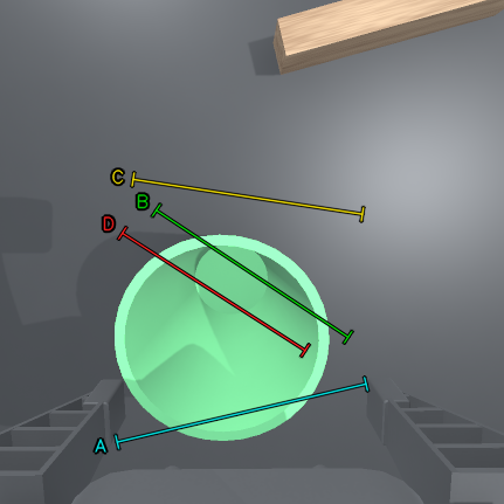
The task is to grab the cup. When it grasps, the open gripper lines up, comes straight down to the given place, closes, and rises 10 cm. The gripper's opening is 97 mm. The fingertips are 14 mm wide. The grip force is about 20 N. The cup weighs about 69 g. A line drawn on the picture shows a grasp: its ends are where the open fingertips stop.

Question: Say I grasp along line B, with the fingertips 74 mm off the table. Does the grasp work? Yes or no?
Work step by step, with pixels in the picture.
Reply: Open fingertips: [156, 210] and [348, 337]
Way in: clear.
The fingers overlap it by 31 mm from their tips.
Width at the pads: 65 mm
Once gripped, the pads press on it about 20° from head-on.
Weight: about 69 g
Center of mass: [228, 299], 21 mm horizontally from the middle of where it's gripped
The pads can hold that.
Answer: Yes
